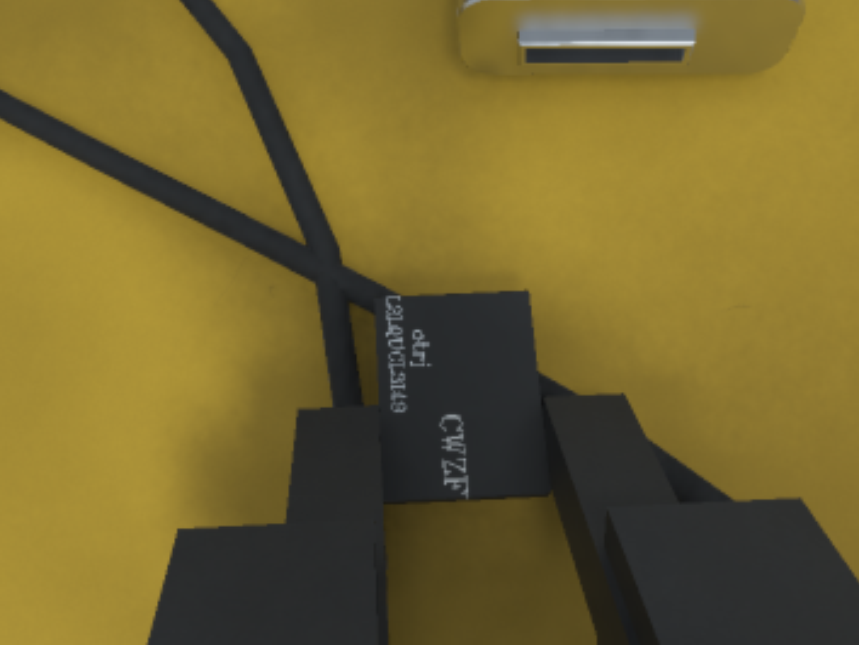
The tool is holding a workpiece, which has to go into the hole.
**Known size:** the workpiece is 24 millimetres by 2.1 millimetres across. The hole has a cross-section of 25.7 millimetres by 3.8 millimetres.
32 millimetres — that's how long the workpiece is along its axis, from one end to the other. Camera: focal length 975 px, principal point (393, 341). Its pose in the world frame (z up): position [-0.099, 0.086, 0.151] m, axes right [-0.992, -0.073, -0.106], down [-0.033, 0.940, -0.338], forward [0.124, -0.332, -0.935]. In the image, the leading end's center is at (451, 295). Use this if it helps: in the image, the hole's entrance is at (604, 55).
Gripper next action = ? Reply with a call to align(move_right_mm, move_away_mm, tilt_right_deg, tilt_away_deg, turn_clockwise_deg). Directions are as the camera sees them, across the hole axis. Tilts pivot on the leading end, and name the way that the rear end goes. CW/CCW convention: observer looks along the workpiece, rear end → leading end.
align(23.1, -1.7, -7, 1, -6)
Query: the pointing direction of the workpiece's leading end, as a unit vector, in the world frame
[0.12, -0.99, -0.02]
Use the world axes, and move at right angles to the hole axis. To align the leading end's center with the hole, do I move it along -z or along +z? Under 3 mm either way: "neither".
neither
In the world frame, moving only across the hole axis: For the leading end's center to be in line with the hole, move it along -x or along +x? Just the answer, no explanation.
-x
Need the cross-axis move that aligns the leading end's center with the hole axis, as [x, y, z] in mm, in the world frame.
[-23.1, 0.0, 2.0]
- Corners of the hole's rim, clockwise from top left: (525, 48), (686, 48), (682, 62), (525, 62)
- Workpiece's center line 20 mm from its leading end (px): (460, 419)
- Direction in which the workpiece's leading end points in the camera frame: [-0.05, -0.93, 0.36]
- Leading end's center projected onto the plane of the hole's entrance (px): (464, 63)
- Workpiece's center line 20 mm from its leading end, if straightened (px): (444, 420)
